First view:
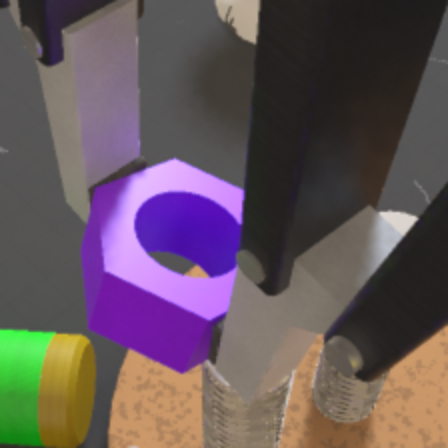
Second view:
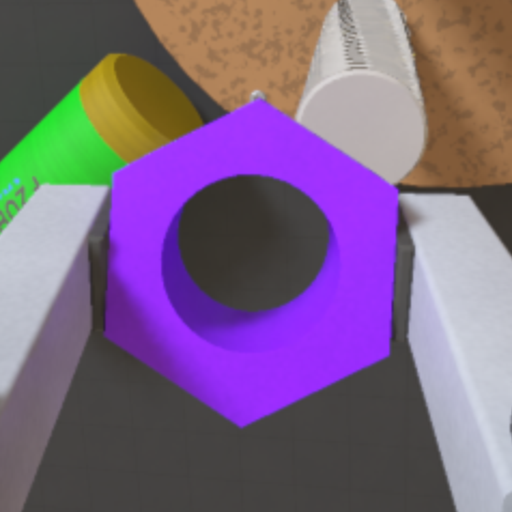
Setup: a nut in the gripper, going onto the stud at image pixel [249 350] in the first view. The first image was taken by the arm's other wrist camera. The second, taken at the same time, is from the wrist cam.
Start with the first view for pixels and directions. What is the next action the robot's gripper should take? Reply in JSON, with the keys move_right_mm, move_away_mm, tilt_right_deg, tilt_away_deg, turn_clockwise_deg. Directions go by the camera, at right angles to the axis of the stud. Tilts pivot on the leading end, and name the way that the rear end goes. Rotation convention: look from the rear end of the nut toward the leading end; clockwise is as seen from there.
{"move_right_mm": 16.3, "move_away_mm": -3.8, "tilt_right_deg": -16, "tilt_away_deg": -6, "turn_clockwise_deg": 0}
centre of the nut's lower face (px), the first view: x=167, y=291
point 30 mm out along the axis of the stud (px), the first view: x=257, y=265
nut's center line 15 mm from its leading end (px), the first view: x=187, y=240
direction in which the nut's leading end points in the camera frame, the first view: [-0.23, 0.60, 0.77]
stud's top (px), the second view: x=360, y=134
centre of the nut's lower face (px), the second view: x=252, y=236
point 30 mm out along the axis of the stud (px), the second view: x=357, y=220
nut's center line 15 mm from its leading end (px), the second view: x=250, y=259
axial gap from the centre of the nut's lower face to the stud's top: 16.0 mm
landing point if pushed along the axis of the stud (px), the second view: x=267, y=189
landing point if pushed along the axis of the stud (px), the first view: x=170, y=334
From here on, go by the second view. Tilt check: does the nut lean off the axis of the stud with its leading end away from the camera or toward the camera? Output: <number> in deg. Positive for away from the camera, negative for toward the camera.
16.7
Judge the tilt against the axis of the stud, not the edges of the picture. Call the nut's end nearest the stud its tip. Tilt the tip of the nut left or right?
Right
